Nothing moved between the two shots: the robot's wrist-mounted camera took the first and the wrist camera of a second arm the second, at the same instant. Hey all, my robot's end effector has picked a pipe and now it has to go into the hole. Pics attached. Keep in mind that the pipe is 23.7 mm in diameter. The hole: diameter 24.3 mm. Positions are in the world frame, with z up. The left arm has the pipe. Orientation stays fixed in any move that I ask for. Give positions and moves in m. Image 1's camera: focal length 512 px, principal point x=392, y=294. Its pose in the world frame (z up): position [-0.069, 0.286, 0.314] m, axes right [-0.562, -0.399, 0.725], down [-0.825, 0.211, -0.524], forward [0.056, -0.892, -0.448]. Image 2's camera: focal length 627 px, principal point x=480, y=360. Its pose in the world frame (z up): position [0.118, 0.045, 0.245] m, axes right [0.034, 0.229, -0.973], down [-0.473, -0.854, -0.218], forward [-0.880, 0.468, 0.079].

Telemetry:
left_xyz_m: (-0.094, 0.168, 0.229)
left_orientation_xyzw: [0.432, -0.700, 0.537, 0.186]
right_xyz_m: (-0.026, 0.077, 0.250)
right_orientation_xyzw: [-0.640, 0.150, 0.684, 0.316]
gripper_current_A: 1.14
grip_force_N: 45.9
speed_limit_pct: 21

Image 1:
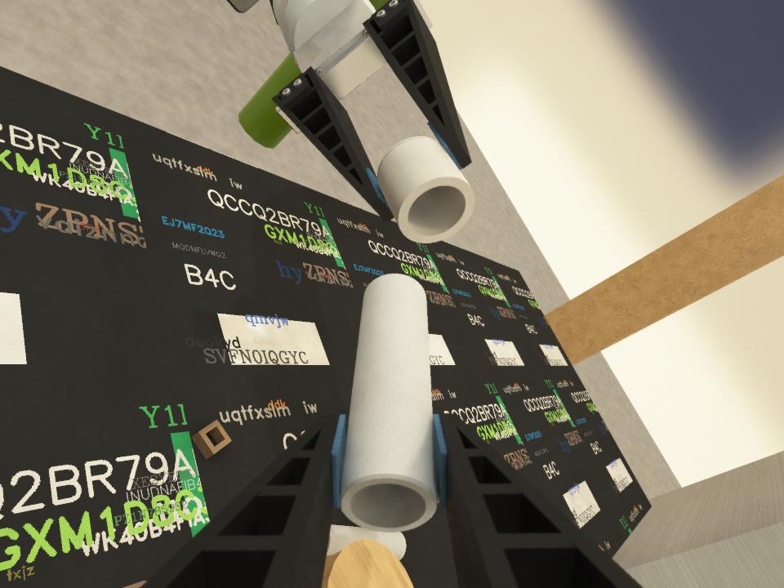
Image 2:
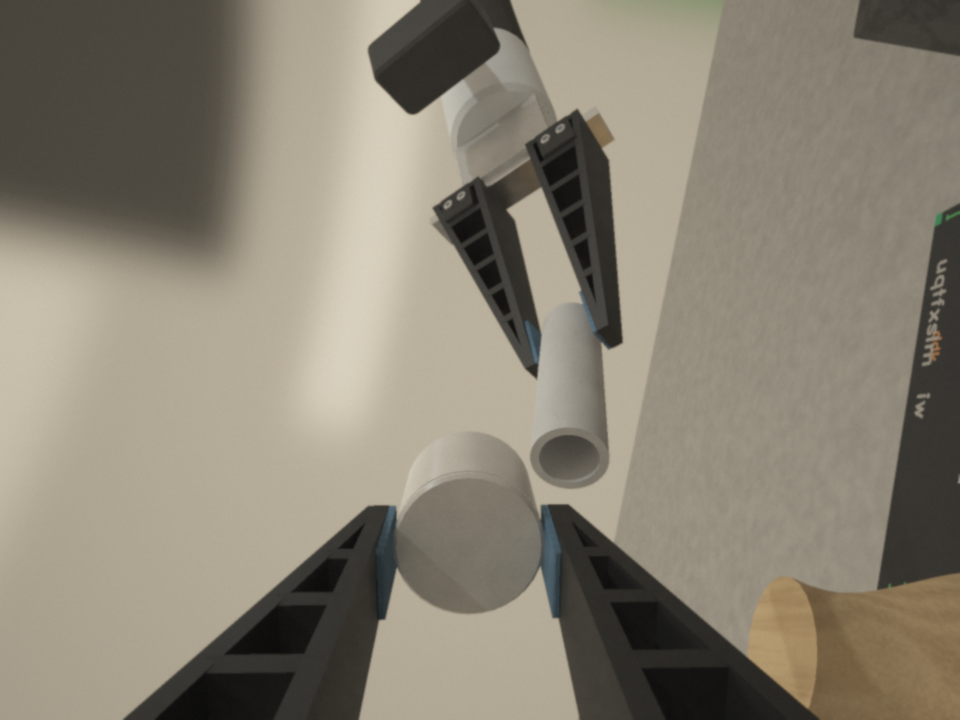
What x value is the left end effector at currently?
-0.094 m

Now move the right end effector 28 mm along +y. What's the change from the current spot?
(0.000, 0.028, 0.000)

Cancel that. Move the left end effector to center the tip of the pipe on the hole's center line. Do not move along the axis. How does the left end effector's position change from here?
(0.000, -0.007, 0.030)
